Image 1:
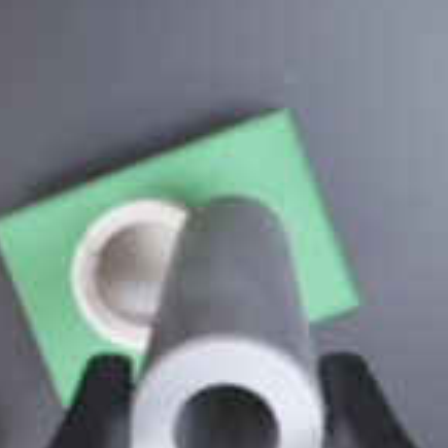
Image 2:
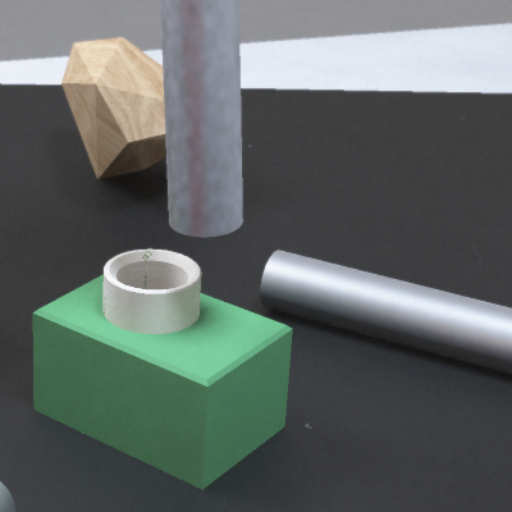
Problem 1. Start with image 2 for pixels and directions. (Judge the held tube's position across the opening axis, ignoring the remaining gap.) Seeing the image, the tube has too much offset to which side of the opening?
The right

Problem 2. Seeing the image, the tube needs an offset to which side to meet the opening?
The left

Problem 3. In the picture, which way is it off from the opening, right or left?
right

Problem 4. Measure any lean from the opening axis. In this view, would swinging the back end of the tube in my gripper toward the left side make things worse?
Yes

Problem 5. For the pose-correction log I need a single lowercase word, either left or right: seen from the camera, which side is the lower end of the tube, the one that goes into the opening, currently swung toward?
right

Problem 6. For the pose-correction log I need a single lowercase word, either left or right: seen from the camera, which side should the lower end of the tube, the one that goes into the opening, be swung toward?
left

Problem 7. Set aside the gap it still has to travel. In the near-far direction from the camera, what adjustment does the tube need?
Move it farther from the camera.

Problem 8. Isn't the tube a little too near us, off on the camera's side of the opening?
Yes
